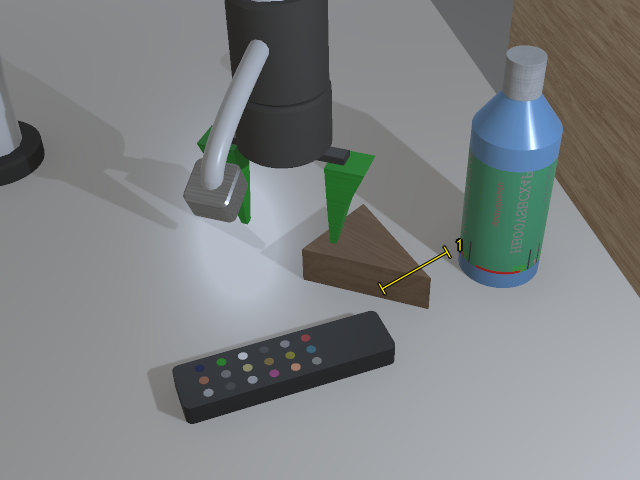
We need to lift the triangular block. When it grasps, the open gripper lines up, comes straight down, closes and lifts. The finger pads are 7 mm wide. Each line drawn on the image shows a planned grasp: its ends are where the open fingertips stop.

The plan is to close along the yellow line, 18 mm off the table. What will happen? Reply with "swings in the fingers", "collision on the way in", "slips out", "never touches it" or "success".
collision on the way in
